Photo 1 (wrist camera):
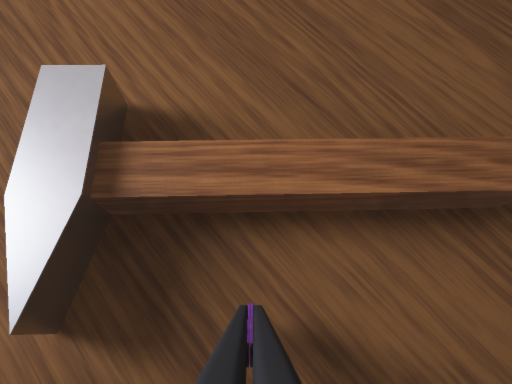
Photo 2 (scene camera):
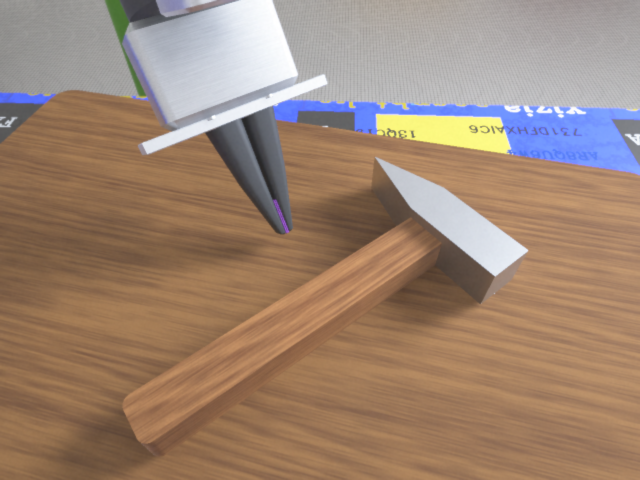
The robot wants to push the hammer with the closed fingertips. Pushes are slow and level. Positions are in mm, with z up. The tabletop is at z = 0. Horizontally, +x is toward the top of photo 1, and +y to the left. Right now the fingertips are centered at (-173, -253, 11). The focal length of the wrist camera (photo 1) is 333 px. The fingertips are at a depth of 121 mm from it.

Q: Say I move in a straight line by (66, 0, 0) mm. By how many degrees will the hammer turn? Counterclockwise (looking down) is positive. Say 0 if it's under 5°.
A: 19

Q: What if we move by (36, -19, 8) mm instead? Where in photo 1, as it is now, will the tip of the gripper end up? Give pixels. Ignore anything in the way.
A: (301, 211)
